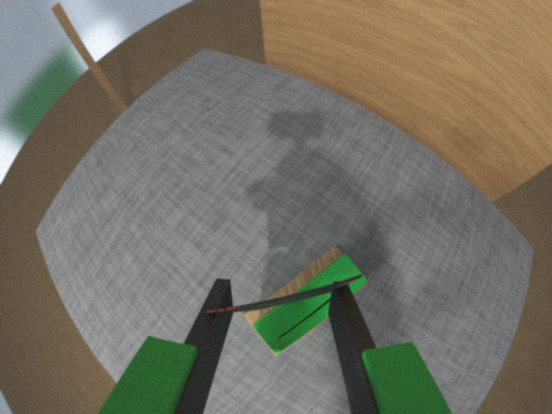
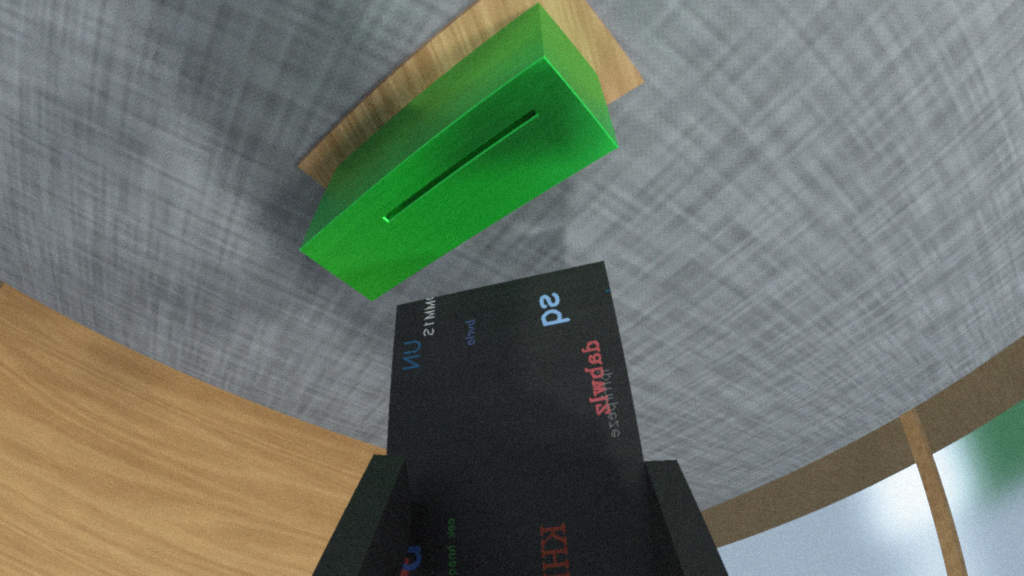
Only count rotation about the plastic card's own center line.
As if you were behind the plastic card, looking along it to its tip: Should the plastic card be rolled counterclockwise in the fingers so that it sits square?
No
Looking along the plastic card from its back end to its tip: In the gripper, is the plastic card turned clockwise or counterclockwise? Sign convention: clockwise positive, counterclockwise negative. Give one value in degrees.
-14
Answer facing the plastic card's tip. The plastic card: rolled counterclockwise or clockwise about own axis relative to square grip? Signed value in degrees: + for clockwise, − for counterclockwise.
14
